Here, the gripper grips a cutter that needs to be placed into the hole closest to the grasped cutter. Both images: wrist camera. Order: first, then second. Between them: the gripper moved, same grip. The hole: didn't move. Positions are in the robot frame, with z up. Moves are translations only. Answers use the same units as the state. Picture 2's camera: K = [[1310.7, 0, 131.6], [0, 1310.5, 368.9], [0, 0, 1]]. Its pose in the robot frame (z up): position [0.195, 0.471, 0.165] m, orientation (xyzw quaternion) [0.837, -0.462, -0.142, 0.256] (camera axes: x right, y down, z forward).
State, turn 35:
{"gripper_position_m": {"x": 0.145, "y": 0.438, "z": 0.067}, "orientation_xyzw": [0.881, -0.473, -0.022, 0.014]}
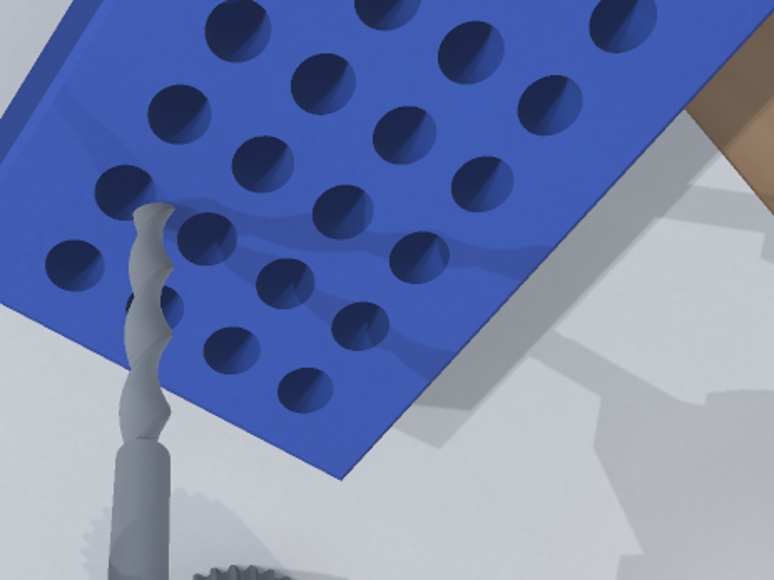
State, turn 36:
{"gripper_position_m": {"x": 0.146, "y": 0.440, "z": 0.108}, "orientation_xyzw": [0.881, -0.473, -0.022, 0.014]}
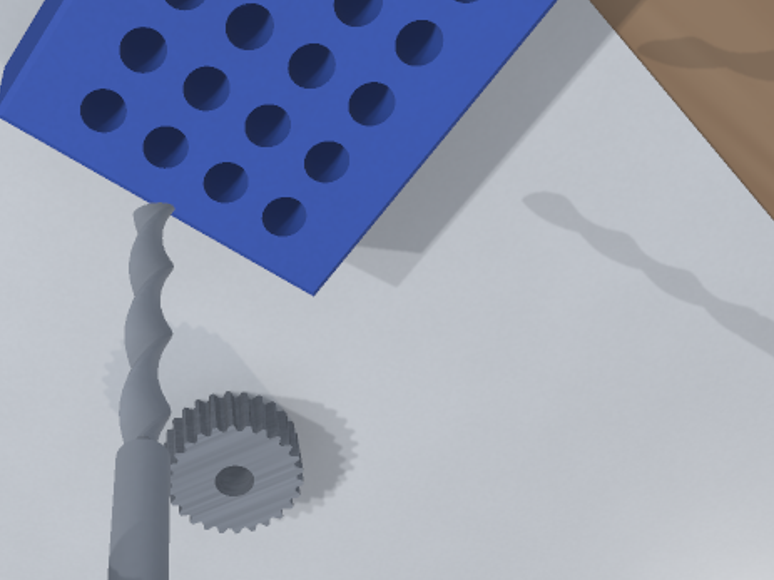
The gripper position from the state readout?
{"x": 0.146, "y": 0.440, "z": 0.108}
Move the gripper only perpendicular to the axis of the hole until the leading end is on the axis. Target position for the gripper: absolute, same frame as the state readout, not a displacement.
{"x": 0.146, "y": 0.441, "z": 0.108}
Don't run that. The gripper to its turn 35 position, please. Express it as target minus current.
{"x": -0.001, "y": -0.002, "z": -0.041}
